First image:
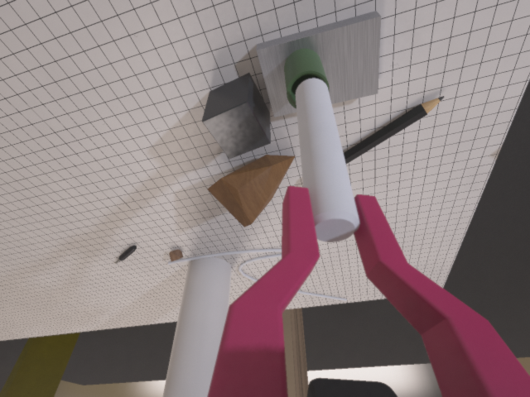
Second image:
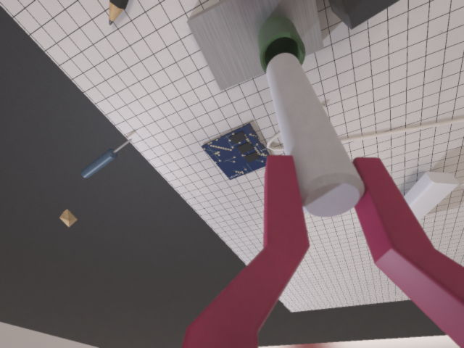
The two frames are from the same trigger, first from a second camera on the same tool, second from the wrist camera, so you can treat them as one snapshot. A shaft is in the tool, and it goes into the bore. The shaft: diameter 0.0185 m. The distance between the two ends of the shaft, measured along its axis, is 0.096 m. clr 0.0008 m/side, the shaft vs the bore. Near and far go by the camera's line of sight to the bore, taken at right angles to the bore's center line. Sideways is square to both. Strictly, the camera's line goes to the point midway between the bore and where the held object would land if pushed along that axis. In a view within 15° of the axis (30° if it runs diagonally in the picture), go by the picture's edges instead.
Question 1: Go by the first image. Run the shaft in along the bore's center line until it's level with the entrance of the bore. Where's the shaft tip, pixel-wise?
(310, 86)
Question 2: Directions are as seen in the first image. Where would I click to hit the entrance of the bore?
(307, 92)
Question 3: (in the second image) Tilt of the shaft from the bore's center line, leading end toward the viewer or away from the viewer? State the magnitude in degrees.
1° away
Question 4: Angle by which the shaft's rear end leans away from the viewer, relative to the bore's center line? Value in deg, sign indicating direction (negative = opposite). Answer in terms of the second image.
-1
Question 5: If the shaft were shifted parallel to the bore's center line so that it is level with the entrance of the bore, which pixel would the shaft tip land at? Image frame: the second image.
(281, 63)
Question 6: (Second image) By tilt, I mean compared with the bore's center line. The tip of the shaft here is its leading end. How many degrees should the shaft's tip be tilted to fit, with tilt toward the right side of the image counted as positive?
2°
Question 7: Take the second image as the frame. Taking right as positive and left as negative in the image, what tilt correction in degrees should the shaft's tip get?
2°
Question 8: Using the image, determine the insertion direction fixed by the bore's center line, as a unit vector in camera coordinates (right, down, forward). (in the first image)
[0.00, -0.74, 0.67]
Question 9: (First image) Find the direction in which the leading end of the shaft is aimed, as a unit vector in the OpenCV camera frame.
[0.03, -0.76, 0.65]
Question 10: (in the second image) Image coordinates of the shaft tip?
(282, 69)
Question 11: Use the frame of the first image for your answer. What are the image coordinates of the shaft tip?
(311, 92)
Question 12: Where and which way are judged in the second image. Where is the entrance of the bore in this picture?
(282, 57)
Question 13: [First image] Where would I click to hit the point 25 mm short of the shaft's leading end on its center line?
(315, 117)
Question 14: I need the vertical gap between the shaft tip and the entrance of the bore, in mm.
7.7
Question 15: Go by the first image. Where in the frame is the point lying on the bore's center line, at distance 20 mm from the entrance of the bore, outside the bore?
(311, 109)
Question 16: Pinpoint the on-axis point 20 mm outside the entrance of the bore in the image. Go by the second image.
(287, 71)
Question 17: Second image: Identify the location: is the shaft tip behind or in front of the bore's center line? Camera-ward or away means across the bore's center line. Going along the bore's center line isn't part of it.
Behind
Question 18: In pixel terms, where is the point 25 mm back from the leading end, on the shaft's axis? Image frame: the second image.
(290, 89)
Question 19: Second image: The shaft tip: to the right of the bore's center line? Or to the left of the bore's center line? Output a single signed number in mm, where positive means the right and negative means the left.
-1.8
